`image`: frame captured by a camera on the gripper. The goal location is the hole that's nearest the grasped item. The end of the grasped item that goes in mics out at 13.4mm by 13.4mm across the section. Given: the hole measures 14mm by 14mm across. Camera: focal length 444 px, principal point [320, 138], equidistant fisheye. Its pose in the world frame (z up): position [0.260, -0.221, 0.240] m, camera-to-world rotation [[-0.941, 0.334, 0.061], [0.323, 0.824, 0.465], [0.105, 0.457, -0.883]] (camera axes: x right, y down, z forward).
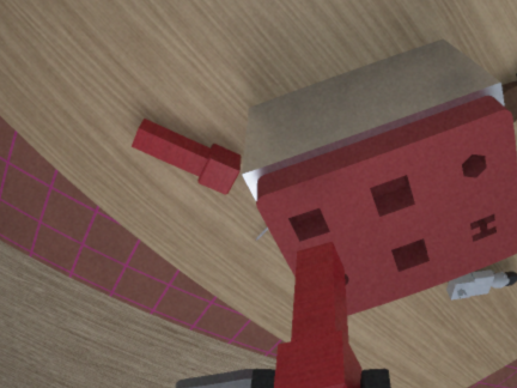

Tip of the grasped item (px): [320, 259]
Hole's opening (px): [309, 225]
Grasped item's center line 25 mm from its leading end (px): [321, 309]
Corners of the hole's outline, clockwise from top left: [288, 218], [319, 207], [330, 231], [299, 241]
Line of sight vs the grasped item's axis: 40 deg
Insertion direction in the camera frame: [-0.11, -0.46, 0.88]
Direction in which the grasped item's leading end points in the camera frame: [0.00, -0.41, 0.91]
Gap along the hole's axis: 29.0 mm
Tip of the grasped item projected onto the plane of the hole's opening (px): [313, 212]

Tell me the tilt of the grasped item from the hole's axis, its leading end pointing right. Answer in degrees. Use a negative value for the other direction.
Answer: 6

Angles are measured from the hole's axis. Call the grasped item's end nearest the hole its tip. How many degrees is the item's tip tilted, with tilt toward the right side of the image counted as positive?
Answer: 6°

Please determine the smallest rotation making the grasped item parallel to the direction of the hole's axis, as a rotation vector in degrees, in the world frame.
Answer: [-5, -5, 0]

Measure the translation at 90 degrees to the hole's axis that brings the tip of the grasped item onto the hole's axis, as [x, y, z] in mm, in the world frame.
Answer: [3.8, 5.7, 0.0]

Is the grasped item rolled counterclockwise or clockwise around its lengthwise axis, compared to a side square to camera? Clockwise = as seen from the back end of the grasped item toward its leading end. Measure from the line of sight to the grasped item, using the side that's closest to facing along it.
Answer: Counterclockwise

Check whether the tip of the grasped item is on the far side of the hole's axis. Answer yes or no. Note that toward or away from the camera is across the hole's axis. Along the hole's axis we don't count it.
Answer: No

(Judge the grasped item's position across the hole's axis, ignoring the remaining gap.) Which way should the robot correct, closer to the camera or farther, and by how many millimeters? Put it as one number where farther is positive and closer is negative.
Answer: +6.4 mm

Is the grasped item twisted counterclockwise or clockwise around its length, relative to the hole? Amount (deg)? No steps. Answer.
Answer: 1 deg counterclockwise

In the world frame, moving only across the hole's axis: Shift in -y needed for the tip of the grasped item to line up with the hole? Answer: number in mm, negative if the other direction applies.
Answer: -5.7

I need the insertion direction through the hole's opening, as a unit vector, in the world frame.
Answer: [0.00, 0.00, -1.00]

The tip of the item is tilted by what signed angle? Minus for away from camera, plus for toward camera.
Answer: -4°
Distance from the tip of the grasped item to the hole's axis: 6.8 mm
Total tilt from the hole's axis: 7 deg
